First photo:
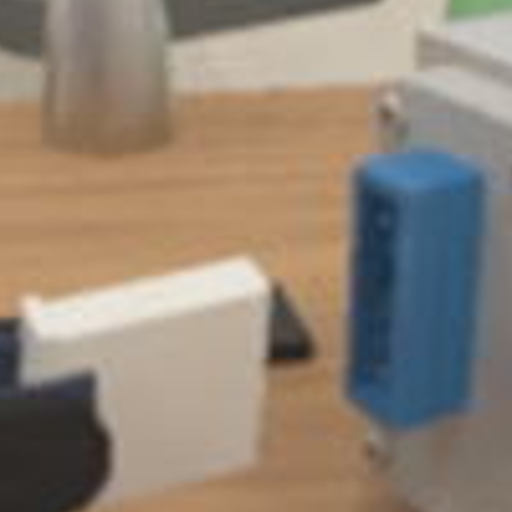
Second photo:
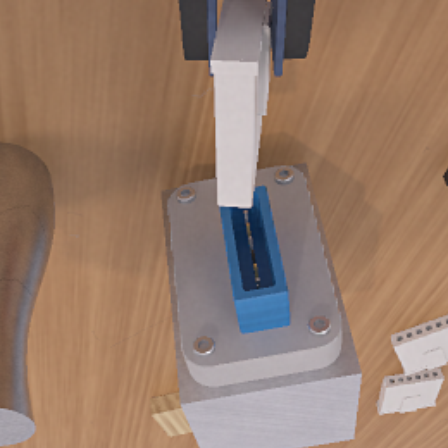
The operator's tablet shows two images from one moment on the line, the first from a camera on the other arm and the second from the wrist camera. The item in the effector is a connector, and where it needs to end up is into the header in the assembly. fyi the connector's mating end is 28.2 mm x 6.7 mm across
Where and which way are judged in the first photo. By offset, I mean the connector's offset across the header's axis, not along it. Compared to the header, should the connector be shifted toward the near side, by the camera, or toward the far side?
Toward the near side, 2.6 mm.

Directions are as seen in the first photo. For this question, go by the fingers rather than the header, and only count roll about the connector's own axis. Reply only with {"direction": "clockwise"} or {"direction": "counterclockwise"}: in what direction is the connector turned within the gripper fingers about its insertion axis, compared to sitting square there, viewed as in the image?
{"direction": "clockwise"}

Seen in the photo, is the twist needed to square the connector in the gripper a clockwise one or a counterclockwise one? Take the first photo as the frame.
It's a counterclockwise twist.

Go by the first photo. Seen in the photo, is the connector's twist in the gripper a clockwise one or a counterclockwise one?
It's a clockwise twist.

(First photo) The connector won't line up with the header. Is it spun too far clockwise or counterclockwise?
It's spun 12° too far clockwise.

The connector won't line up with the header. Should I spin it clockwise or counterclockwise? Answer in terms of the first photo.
Spin it 12° counterclockwise.

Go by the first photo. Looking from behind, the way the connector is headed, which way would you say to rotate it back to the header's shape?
Counterclockwise.

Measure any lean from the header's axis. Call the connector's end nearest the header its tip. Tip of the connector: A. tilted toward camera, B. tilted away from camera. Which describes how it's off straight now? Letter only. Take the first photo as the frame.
A

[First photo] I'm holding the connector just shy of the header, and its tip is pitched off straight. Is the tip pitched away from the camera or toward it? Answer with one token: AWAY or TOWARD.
TOWARD

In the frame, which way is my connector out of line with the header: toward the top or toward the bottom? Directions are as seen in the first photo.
bottom

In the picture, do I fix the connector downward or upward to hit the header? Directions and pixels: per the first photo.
Fix it upward in the picture.
